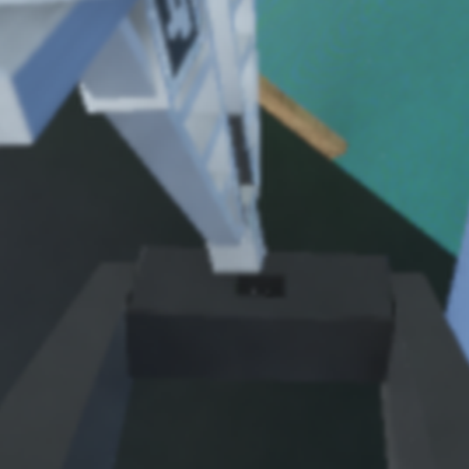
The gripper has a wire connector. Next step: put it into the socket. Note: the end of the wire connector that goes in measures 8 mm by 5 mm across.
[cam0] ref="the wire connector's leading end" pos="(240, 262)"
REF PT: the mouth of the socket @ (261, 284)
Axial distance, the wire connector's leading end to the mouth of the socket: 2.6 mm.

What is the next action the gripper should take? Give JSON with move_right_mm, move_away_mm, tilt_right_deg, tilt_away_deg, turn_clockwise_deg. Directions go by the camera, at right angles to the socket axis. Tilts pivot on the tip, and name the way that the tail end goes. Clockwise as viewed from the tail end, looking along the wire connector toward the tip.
{"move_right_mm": 3.9, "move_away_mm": -2.8, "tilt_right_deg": 11, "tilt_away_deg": 0, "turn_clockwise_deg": -7}
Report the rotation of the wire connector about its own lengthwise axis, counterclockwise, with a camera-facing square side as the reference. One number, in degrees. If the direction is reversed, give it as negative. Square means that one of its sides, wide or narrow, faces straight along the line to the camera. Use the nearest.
-19
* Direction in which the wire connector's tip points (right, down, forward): [0.09, 0.87, 0.49]
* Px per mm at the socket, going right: 5.7
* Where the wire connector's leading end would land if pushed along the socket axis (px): (239, 273)
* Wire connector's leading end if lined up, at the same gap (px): (261, 274)
